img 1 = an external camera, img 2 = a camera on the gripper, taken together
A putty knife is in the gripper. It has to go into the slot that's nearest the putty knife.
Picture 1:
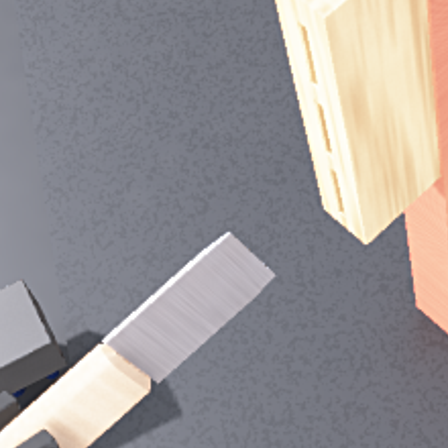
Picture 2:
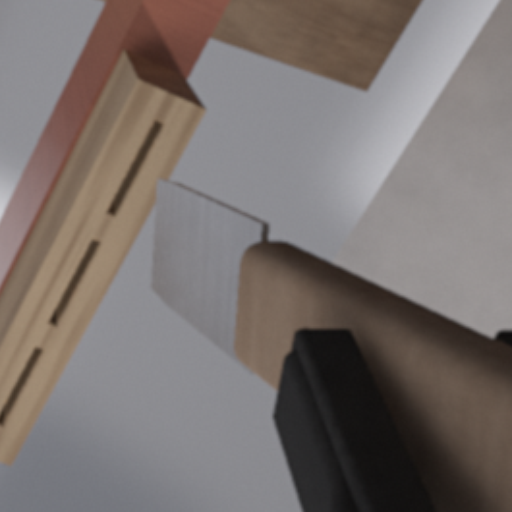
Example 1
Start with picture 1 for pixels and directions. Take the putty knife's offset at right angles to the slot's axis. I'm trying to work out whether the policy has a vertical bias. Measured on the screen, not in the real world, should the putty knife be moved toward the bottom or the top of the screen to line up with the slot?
Bottom
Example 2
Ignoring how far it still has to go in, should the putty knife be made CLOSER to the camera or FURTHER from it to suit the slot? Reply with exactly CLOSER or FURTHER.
FURTHER
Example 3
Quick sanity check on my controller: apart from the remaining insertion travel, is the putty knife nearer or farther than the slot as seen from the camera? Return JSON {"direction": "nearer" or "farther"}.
{"direction": "nearer"}
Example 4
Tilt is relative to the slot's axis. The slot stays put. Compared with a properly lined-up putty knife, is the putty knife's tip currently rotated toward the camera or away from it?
The tip is rotated 17° toward the camera.
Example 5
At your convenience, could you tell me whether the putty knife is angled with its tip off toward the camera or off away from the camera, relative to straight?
Toward
